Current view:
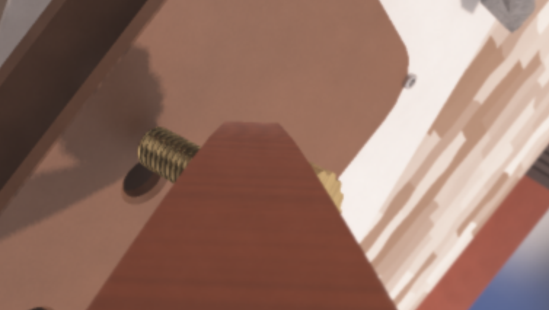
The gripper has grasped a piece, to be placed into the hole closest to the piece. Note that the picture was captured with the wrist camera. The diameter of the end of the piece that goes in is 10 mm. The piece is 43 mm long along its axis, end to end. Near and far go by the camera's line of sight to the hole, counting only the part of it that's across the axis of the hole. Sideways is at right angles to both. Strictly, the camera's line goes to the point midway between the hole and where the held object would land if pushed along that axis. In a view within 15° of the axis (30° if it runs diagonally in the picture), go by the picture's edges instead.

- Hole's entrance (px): [146, 180]
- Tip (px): [153, 146]
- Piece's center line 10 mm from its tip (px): [183, 163]
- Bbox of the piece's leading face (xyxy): [136, 126, 169, 166]
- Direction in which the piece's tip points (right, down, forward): [-0.72, -0.36, 0.60]
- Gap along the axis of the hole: 3.7 mm
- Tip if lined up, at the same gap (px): [154, 189]
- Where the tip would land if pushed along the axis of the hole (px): [144, 137]
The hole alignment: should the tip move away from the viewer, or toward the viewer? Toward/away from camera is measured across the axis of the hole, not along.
Away
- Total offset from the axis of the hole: 13.3 mm
